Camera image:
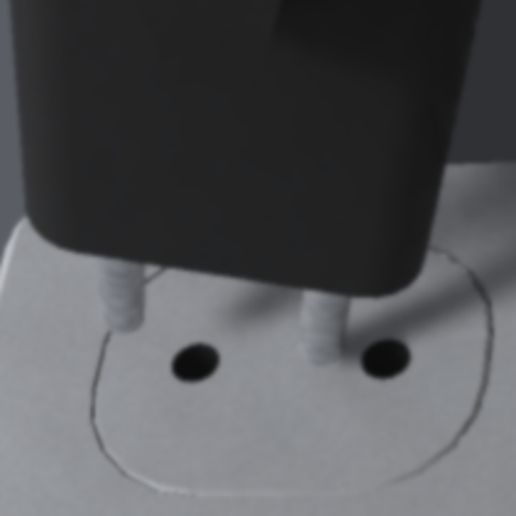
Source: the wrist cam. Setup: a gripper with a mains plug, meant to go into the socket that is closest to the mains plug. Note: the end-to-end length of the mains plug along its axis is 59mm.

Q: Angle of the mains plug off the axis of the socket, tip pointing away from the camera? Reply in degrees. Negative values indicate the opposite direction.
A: 6
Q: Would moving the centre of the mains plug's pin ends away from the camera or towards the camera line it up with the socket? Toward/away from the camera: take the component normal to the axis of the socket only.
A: towards
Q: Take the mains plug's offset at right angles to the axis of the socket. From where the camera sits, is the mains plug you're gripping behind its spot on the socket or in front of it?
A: Behind
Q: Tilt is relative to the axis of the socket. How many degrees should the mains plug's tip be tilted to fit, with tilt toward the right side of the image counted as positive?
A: 16°
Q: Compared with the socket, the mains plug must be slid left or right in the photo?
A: Right
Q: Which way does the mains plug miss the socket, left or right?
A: left
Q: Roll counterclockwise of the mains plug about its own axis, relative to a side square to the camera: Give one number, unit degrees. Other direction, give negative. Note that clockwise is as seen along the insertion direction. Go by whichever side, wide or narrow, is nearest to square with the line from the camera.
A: -5
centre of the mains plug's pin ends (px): (220, 335)
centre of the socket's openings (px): (289, 361)
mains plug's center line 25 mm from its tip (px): (234, 143)
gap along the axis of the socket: 4 mm
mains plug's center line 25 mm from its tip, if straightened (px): (147, 141)
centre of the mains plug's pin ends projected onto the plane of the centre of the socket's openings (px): (231, 363)
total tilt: 17 degrees
